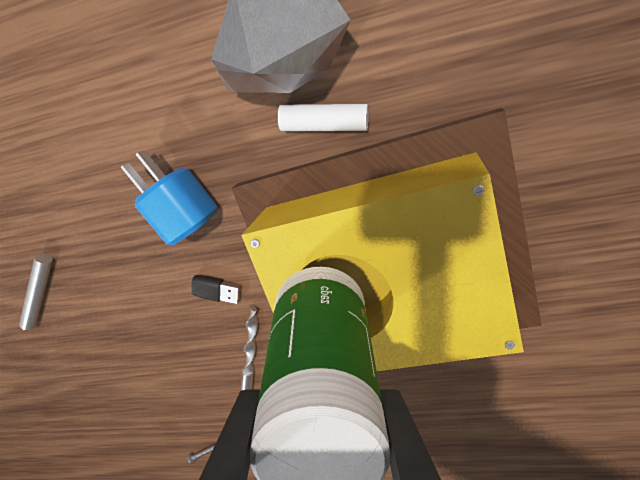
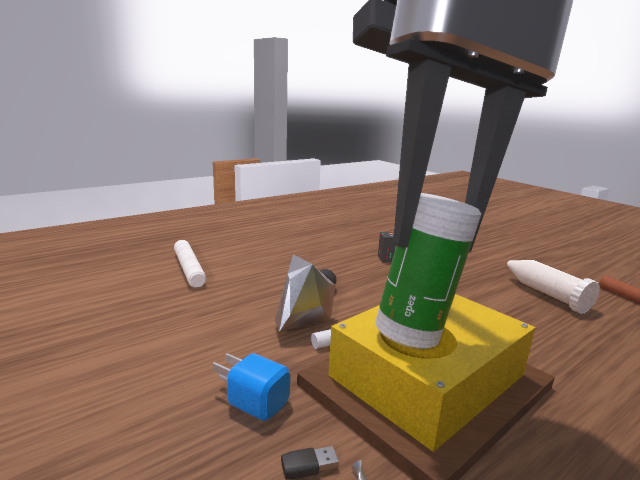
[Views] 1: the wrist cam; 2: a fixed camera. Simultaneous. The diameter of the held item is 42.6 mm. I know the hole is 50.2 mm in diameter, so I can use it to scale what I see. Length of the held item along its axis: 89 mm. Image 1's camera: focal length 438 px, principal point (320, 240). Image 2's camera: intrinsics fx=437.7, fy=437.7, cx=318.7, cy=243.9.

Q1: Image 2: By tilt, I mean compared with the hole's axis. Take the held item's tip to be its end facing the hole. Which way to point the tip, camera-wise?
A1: Away from the camera.
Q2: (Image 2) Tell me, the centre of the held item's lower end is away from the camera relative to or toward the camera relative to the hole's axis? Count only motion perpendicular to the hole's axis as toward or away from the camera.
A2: toward
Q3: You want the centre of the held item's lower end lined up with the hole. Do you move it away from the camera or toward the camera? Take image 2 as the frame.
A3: away
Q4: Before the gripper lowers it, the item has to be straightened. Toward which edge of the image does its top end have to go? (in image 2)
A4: Left
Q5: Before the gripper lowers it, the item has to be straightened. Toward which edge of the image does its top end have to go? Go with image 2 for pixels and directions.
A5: Left
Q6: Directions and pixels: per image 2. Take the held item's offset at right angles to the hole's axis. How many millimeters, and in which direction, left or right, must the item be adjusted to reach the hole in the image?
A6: 7.8 mm, right
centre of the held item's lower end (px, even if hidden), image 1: (319, 303)
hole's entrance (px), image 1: (341, 300)
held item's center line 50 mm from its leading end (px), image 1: (319, 374)
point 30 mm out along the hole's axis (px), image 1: (331, 337)
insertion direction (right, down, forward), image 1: [0.19, -0.40, 0.90]
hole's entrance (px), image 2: (418, 336)
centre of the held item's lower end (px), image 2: (406, 333)
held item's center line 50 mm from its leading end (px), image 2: (427, 262)
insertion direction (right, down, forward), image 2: [-0.04, 0.94, 0.35]
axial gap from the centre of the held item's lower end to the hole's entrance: 0.0047 m
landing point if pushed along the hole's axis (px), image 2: (405, 339)
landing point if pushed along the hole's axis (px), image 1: (321, 298)
